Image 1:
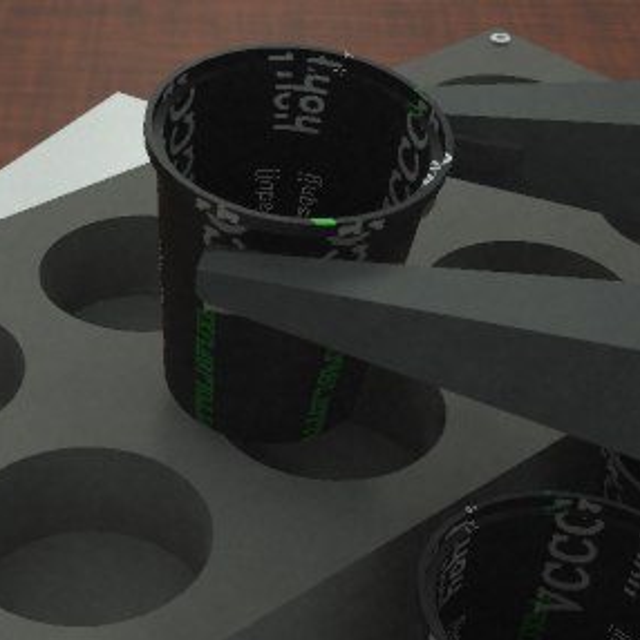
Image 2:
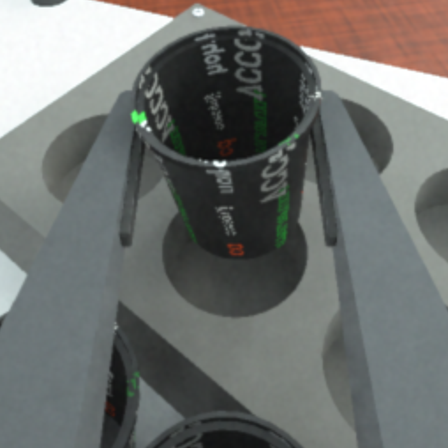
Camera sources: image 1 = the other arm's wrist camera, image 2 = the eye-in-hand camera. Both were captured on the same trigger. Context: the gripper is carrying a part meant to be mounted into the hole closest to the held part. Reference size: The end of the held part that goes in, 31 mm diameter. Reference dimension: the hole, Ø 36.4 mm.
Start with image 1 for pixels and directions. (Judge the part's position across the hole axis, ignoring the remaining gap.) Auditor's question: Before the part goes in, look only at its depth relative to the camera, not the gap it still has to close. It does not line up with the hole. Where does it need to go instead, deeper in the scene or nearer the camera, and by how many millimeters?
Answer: Nearer the camera, 2.9 mm

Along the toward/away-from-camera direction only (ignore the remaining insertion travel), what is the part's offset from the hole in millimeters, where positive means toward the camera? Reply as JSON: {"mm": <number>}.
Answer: {"mm": -2.9}

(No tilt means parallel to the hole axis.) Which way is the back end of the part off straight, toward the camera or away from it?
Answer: Toward the camera, by 6°.

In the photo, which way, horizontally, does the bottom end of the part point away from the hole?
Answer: Left

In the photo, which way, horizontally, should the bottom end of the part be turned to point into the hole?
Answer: Right

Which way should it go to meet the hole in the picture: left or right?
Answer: Right

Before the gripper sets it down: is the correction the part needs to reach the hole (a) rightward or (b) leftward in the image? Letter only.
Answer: a

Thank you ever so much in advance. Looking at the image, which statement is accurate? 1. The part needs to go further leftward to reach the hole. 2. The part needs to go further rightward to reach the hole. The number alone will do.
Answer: 2
